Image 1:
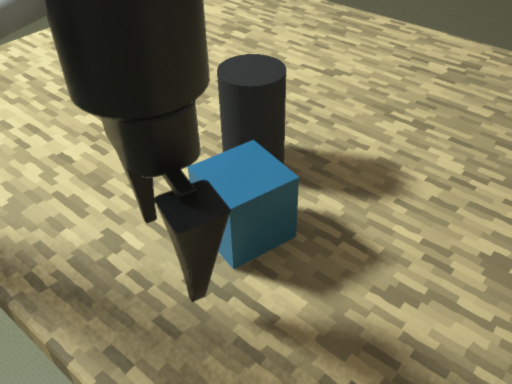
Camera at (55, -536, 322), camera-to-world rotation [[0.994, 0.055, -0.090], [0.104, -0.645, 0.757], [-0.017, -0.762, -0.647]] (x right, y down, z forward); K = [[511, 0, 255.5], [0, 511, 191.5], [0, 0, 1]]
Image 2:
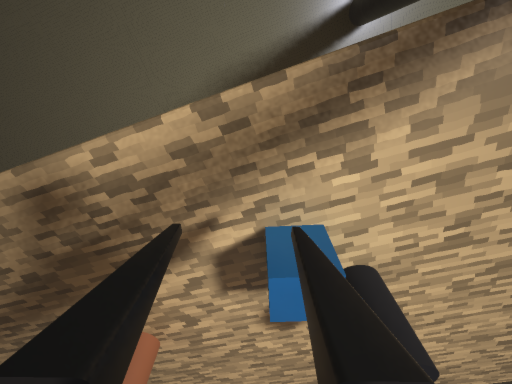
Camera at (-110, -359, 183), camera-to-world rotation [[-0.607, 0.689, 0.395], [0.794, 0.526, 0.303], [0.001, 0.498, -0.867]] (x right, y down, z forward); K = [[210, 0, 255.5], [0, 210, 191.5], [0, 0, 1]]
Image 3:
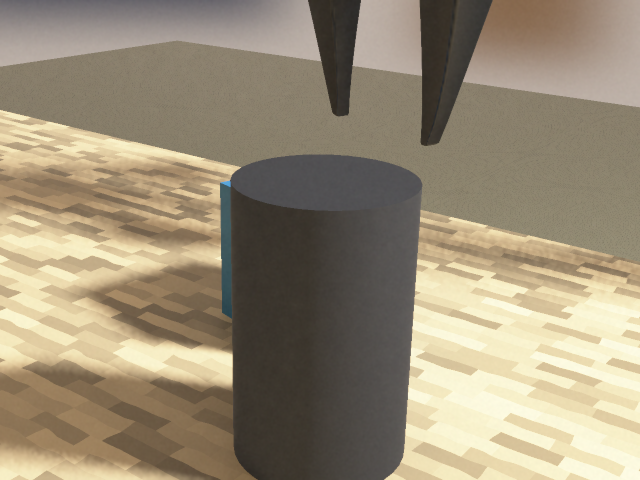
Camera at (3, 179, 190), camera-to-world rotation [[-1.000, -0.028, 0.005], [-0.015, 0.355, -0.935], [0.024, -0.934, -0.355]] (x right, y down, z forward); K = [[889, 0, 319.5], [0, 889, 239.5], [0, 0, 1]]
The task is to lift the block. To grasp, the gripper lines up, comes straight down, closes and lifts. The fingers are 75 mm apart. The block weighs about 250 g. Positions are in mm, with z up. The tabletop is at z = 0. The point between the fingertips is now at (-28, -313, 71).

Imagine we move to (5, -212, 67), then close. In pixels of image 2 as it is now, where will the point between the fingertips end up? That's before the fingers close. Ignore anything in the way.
(307, 301)

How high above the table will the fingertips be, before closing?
67 mm

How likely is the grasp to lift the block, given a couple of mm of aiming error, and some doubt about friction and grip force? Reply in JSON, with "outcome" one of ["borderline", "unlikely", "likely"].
{"outcome": "borderline"}
